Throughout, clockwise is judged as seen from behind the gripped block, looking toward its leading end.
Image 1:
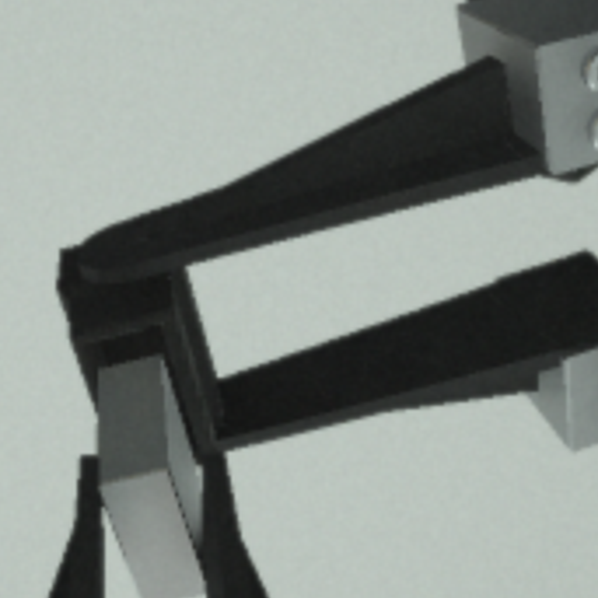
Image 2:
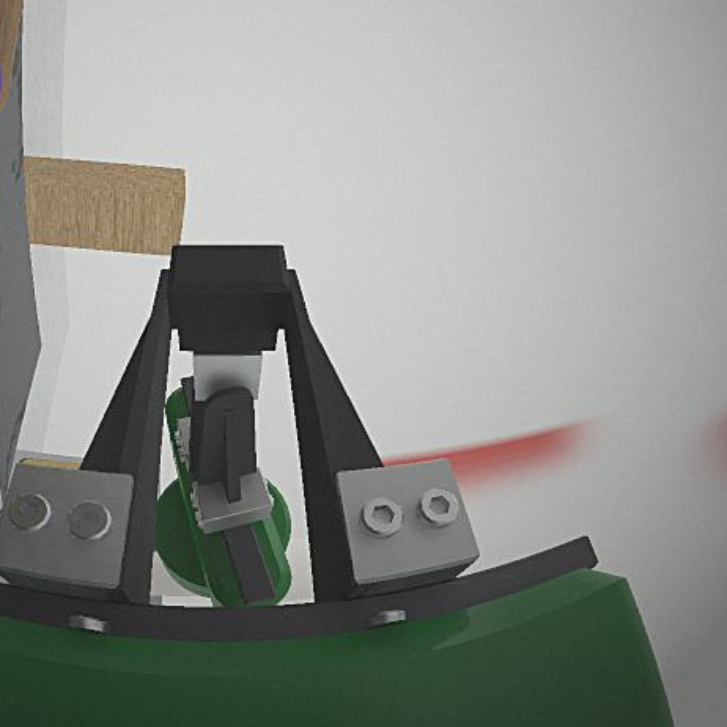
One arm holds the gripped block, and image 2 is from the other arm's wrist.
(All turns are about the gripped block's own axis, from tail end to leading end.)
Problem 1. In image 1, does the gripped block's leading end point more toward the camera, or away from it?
Away
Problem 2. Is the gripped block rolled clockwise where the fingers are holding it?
No
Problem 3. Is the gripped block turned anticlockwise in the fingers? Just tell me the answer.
Yes
